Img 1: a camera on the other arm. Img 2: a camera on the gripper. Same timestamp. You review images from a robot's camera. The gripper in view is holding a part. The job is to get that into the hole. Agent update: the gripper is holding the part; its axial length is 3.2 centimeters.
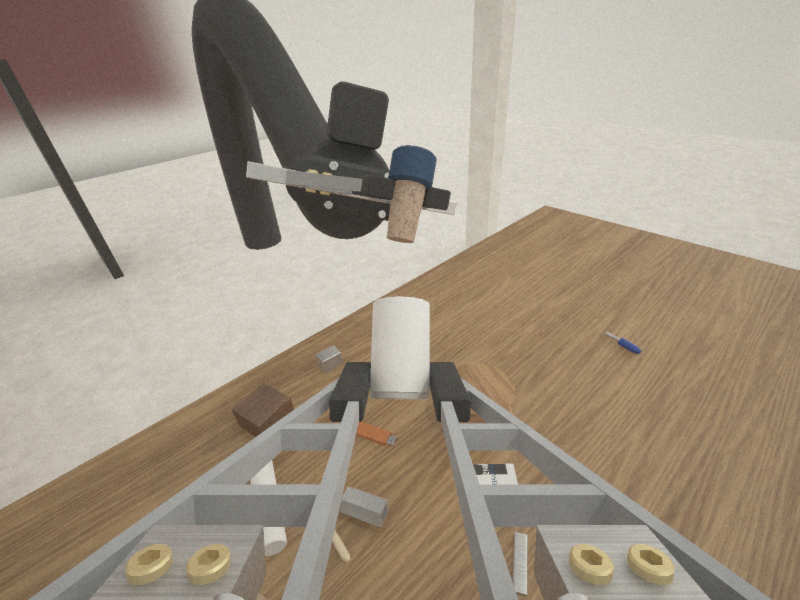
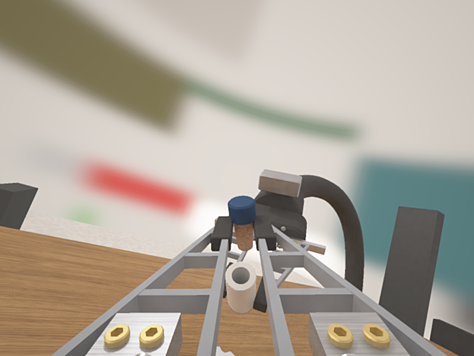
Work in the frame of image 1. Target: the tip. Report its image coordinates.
(400, 240)

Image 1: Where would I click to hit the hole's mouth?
(401, 303)

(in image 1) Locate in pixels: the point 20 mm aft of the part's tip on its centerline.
(409, 186)

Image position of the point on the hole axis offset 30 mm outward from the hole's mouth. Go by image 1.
(402, 230)

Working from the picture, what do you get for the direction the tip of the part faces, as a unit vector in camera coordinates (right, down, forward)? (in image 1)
[-0.17, 0.99, -0.01]

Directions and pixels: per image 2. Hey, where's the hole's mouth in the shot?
(240, 275)

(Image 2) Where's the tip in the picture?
(245, 245)

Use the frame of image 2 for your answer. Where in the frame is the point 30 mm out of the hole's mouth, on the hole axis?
(239, 248)

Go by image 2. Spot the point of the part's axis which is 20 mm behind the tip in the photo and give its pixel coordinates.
(242, 219)

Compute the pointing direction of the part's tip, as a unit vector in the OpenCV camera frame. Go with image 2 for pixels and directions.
[0.09, 0.93, 0.36]

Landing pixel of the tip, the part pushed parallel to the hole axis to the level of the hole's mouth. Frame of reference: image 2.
(245, 265)

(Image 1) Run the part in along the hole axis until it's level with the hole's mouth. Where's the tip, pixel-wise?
(399, 298)

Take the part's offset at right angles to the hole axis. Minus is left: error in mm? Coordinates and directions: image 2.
3.5 mm

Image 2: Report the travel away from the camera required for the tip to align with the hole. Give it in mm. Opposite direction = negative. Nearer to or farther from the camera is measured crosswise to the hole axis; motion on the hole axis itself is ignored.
-7.4

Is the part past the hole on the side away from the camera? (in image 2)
Yes

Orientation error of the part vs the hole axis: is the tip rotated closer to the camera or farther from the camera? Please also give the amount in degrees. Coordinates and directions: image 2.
16° closer

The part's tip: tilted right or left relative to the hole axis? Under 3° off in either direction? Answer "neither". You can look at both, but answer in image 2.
right

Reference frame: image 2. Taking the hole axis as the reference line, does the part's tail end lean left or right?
left

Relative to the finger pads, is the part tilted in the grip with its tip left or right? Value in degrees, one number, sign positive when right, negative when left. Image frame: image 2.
4

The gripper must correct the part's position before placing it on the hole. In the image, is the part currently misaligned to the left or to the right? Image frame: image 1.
To the left

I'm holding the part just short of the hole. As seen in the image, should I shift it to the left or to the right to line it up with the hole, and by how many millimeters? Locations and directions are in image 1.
To the right, 0.9 mm
